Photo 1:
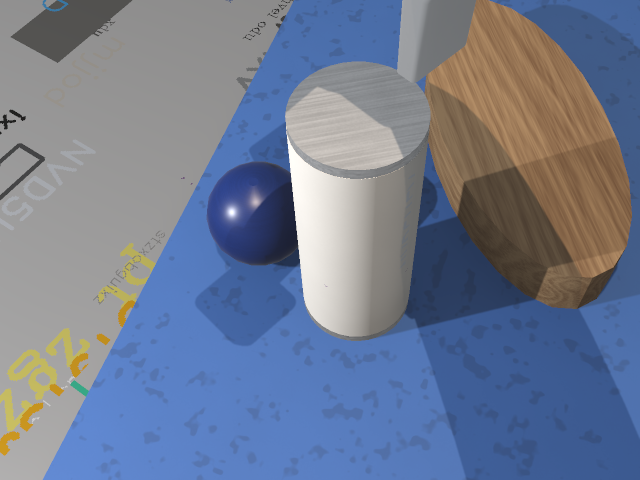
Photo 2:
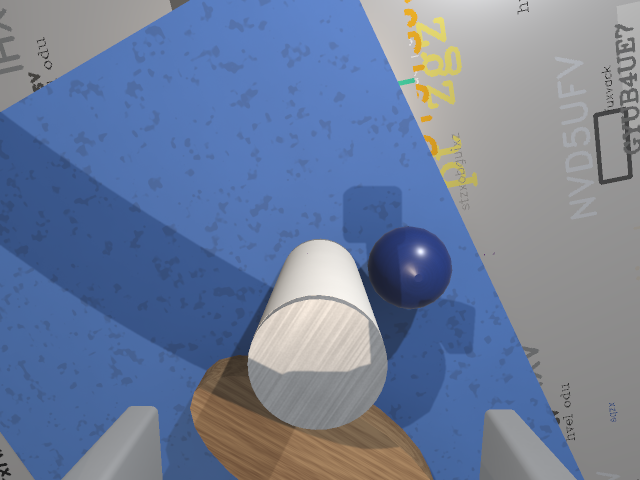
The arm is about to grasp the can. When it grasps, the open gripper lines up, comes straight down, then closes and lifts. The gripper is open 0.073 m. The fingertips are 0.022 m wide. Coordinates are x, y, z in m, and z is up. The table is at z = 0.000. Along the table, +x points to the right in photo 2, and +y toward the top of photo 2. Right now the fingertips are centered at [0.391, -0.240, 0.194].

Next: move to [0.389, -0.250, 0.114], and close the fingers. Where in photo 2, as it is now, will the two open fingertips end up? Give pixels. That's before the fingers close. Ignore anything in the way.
[231, 343] and [401, 344]

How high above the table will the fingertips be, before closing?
0.114 m

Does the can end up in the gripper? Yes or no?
Yes

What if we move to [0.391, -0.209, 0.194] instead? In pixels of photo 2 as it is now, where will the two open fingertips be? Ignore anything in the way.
[151, 320] and [491, 323]

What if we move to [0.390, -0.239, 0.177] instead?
[179, 402] and [452, 405]

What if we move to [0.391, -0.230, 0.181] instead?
[178, 381] and [464, 384]

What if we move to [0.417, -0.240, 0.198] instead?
[271, 462] and [606, 465]
